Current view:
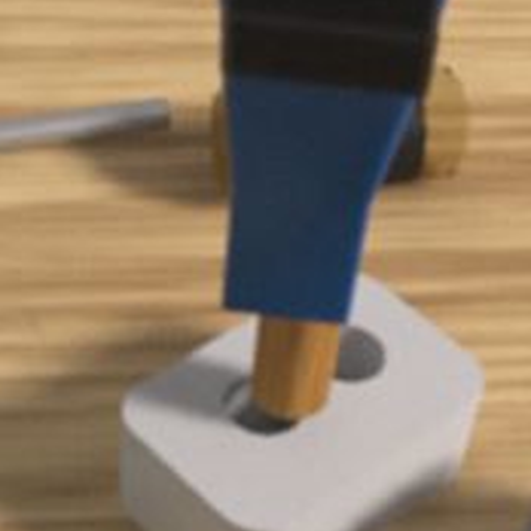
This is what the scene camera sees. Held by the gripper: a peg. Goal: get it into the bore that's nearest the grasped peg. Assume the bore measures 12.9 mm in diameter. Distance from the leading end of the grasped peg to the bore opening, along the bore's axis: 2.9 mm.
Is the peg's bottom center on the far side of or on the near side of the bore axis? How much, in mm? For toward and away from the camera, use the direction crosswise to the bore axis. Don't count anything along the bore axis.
Near side, 0.3 mm
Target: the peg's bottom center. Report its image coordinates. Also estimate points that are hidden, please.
(288,396)
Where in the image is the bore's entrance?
(264,404)
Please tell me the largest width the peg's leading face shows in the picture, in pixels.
58 px
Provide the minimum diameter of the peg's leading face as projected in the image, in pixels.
43 px
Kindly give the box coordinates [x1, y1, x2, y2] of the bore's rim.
[223, 374, 305, 435]
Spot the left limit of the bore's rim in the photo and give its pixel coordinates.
(223,398)
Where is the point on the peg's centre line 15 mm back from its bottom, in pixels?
(299,327)
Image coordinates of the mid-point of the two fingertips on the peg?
(293,241)
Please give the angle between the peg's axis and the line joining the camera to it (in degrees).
43°
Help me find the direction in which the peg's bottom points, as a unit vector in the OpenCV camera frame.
[-0.06, 0.62, 0.78]
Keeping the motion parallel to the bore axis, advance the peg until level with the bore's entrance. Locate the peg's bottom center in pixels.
(286,409)
